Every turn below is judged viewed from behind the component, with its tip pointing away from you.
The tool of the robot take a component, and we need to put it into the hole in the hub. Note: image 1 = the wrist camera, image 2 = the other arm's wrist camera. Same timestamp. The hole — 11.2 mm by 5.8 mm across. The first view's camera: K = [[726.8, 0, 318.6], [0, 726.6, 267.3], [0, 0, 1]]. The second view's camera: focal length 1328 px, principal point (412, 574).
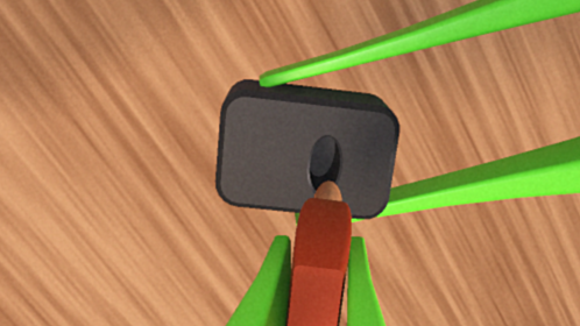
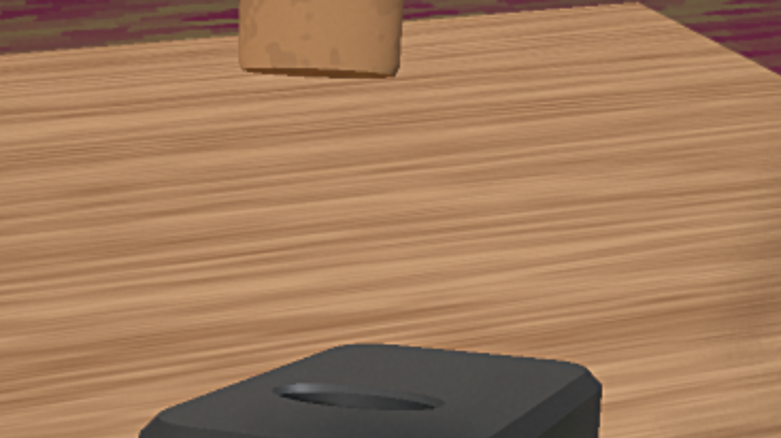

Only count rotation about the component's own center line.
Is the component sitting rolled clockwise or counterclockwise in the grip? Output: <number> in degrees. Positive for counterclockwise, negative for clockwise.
-6

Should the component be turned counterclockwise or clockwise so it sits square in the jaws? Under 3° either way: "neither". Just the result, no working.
Counterclockwise
